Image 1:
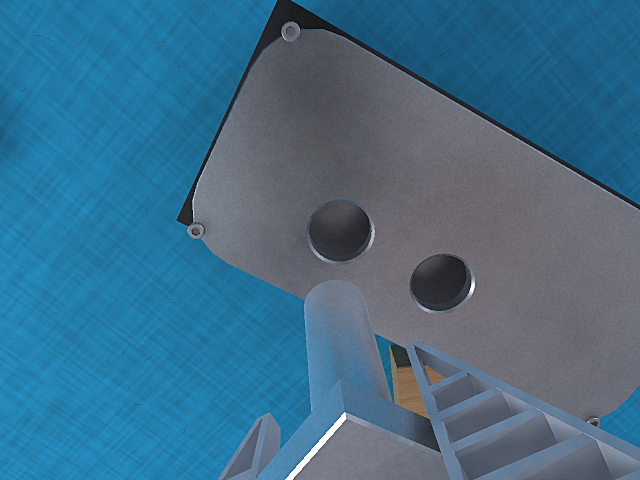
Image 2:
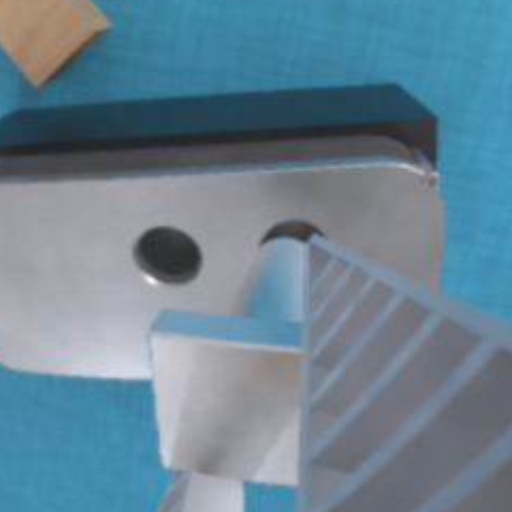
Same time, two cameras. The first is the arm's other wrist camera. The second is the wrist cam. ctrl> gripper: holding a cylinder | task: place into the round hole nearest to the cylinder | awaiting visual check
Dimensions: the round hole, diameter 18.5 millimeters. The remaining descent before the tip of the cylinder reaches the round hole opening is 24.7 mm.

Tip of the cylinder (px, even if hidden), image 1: (333,301)
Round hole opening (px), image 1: (340,232)
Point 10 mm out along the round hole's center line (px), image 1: (342,243)
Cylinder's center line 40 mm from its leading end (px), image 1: (356,432)
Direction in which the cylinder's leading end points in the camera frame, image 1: [-0.07, -0.45, 0.89]
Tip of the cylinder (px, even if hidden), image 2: (286,266)
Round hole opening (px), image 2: (294,252)
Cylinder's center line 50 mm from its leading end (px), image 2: (247,411)
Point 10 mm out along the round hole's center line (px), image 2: (295,271)
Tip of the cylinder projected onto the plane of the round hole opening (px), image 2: (283,218)
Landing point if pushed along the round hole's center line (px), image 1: (330,266)
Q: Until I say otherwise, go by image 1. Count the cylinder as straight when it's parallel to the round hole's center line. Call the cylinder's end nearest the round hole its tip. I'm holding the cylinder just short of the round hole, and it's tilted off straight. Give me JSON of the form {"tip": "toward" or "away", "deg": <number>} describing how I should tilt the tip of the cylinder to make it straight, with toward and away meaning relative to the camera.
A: {"tip": "away", "deg": 10}
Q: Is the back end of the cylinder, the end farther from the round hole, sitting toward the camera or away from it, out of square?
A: Away from it
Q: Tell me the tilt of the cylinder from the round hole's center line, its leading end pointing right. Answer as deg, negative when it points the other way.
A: -2
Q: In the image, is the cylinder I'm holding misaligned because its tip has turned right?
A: No
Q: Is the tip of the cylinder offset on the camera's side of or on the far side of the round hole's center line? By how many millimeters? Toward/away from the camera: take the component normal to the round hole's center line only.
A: Far side, 10 mm
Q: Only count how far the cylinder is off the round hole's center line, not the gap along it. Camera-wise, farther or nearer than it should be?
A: Farther
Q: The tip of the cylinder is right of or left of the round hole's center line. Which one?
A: Left
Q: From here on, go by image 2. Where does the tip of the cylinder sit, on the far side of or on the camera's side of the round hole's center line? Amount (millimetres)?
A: Camera's side, 11 mm
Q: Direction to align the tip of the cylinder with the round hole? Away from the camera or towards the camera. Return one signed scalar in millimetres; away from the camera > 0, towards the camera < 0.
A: 11
